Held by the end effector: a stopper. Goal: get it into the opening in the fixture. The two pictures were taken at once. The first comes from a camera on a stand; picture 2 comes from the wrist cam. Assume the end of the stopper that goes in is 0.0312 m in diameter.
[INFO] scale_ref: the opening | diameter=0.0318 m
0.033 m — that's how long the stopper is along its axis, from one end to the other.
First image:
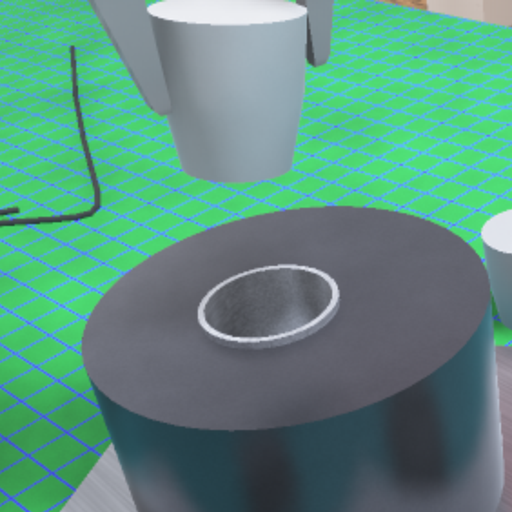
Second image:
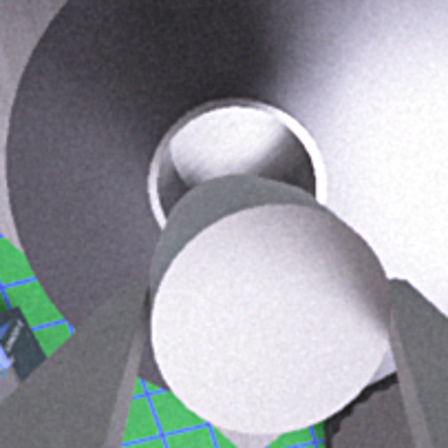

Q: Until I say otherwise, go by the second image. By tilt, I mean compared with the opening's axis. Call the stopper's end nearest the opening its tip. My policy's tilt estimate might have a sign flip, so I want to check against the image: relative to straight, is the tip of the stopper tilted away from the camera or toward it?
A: The tip is tilted away from the camera.

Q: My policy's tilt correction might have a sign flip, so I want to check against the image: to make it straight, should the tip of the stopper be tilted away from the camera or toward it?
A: The tip should be tilted toward the camera.

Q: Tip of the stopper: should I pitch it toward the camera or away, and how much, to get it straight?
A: Toward, 3°

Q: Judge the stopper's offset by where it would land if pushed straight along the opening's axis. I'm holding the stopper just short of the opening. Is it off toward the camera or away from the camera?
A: It's off toward the camera.

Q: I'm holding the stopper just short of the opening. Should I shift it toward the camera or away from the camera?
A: I should shift it away from the camera.

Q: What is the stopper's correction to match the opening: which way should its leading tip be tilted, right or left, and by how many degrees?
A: Right, 10 degrees

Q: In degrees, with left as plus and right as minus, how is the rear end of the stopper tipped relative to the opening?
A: -10°
